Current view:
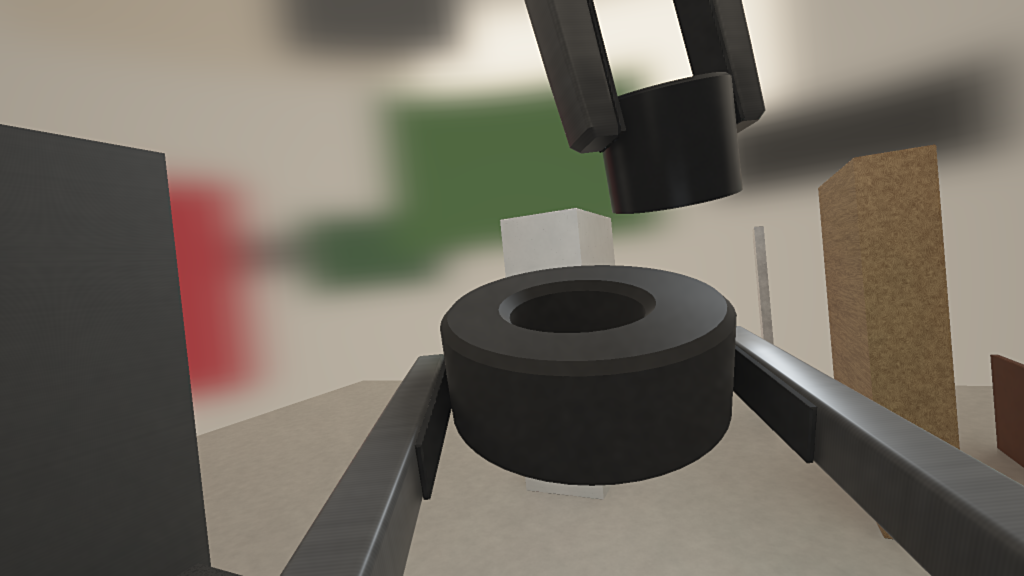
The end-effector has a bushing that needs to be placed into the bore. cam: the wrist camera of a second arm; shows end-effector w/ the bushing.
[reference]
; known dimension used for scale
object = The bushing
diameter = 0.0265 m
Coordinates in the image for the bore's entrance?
[575, 302]
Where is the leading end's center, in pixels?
[674, 200]
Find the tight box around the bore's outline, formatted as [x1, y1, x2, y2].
[509, 282, 644, 328]
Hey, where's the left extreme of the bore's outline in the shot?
[510, 303]
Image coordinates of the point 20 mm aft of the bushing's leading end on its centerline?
[661, 102]
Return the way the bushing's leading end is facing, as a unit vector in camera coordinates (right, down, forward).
[0.21, 0.95, 0.23]
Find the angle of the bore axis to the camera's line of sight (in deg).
71°
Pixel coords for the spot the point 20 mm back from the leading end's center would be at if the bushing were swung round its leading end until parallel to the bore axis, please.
[675, 99]
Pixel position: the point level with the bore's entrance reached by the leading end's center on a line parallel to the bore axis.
[673, 277]
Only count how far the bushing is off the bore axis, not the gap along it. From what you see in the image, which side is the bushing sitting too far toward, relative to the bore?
The right
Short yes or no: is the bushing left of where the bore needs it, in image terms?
No
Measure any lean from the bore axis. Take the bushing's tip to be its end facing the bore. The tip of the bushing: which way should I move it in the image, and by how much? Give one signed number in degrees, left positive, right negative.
8°
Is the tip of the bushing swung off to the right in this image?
Yes.
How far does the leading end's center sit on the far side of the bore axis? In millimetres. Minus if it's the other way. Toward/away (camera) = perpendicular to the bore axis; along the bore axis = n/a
+16
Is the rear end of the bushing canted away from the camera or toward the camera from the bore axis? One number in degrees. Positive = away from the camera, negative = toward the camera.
+2
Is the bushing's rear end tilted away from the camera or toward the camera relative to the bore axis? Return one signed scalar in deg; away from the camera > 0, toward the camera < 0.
+2
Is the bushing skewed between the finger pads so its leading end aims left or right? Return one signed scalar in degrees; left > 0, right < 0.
-5
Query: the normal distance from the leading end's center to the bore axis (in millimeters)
26 mm
